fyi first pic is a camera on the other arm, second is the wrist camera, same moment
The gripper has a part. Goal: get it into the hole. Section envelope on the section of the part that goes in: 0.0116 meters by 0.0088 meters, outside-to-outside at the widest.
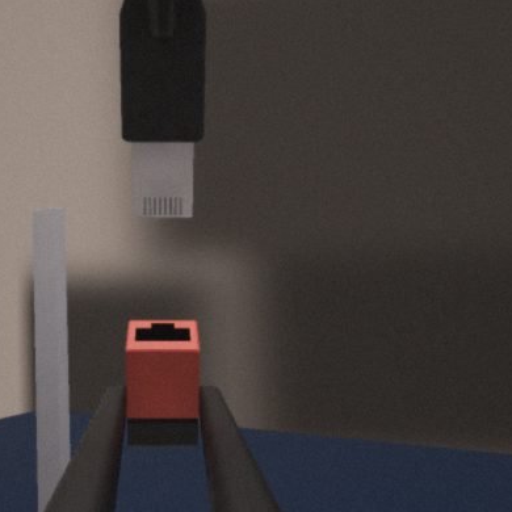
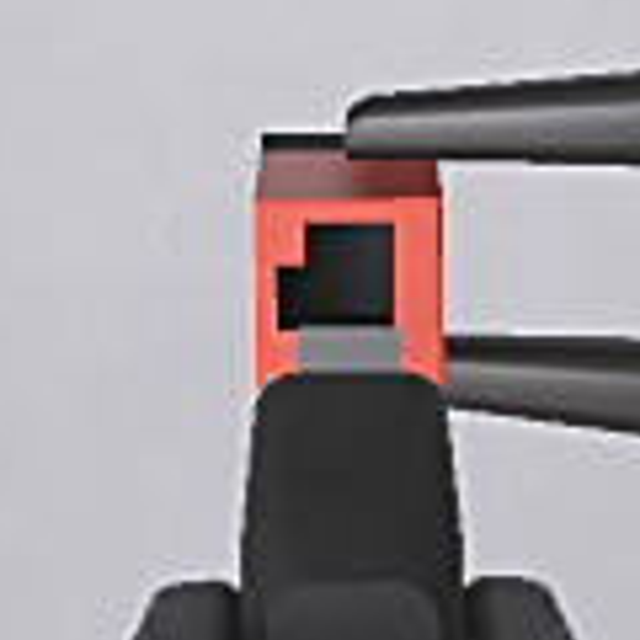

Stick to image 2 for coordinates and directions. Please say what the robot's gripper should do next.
It's lined up and straight, so guide it straight in.
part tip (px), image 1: [162, 213]
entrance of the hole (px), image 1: [162, 334]
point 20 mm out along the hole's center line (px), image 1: [162, 245]
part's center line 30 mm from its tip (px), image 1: [162, 57]
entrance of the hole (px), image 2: [349, 296]
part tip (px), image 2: [350, 410]
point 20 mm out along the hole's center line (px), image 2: [350, 378]
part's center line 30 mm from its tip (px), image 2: [352, 586]
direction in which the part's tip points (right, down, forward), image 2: [-0.02, -0.17, 0.98]
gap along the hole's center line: 26.8 mm
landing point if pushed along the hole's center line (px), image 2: [349, 296]
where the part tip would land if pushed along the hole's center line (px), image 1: [162, 334]
